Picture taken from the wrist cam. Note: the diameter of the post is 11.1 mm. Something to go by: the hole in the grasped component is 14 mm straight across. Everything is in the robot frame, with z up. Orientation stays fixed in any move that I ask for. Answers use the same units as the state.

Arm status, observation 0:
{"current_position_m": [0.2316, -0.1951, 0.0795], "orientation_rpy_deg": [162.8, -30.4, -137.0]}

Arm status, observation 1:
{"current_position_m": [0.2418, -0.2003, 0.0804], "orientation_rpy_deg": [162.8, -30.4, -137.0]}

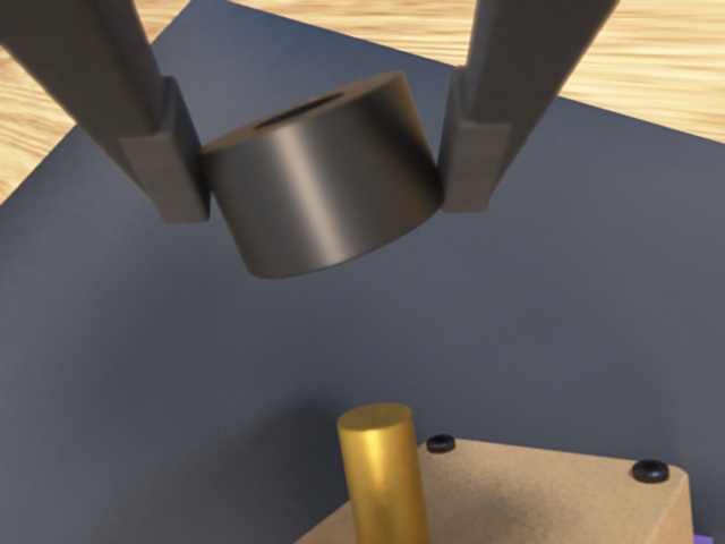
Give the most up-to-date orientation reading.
[162.8, -30.4, -137.0]
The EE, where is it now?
[0.2418, -0.2003, 0.0804]
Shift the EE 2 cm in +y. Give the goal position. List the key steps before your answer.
Now at [0.2418, -0.2003, 0.0804]
Move by [0.0000, 0.0200, 0.0000]
x: 0.2418 + 0.0000 = 0.2418
y: -0.2003 + 0.0200 = -0.1803
z: 0.0804 + 0.0000 = 0.0804
Final answer: [0.2418, -0.1803, 0.0804]
